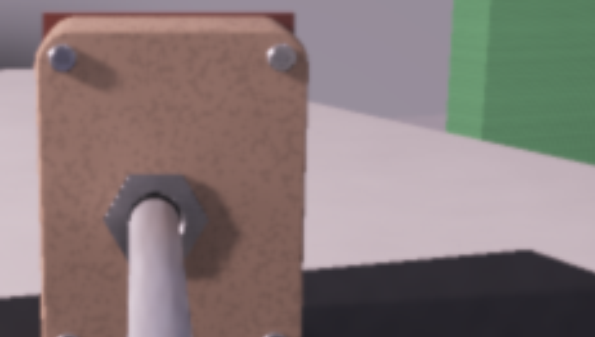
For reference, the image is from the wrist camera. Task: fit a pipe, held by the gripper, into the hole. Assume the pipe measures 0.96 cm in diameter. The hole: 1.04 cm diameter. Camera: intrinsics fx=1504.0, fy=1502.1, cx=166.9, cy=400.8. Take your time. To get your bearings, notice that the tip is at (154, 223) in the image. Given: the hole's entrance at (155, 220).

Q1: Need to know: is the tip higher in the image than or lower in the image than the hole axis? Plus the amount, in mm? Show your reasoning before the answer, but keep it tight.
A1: Tip at (154, 223), hole at (155, 220)
Gap along the axis ≈ 6.4 mm
Pushed straight in, it lands at (154, 216)
Its miss has a component of 3.4 px toward the top of the picture
Scale that way ≈ 4.91 px/mm
Offset = 3.4 / 4.91 = 0.7 mm
Answer: higher, 0.7 mm

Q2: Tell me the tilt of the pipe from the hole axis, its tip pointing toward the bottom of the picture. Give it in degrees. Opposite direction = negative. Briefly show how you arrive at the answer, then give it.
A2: Tip at (154, 223)
50 mm back along its center line: (158, 290)
If it were straight, that would be at (158, 283)
The difference has a component of 7.3 px toward the bottom of the picture
At about 5.88 px/mm, that's 7.3 / 5.88 = 1.2 mm
Its rear end leans asin(1.2 / 50) = 1° that way, so its tip points toward the top of the picture
Answer: -1
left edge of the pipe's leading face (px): (130, 223)
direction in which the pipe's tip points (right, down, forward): [-0.02, -0.33, 0.94]
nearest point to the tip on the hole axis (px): (156, 226)
